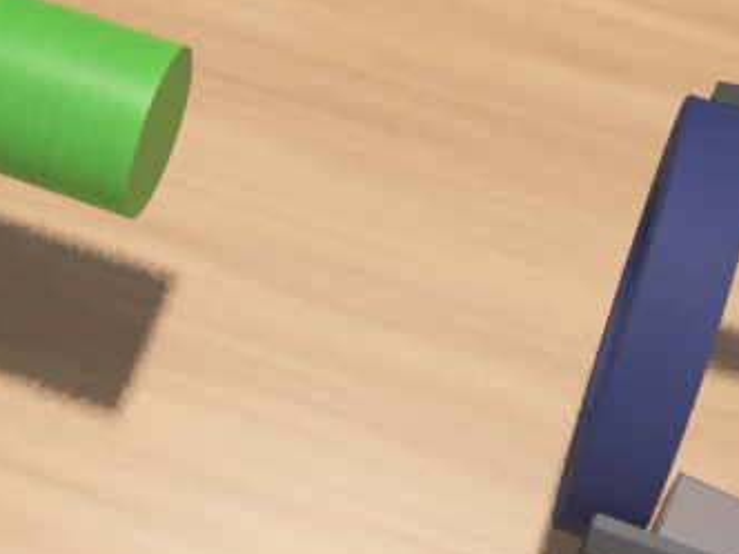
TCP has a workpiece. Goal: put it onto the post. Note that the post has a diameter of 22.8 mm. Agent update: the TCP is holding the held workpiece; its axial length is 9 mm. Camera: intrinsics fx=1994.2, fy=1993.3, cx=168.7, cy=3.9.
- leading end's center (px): [619, 308]
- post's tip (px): [160, 132]
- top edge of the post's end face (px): [189, 46]
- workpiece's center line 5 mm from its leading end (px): [660, 322]
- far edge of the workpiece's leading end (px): [611, 304]
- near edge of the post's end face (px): [142, 126]
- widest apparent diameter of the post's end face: 182 px
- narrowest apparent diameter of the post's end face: 36 px
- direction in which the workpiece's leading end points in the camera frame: [-0.93, -0.30, 0.21]
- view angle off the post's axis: 78°
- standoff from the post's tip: 59.3 mm
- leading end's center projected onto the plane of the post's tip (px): [153, 152]
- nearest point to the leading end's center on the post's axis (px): [625, 287]
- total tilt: 0°
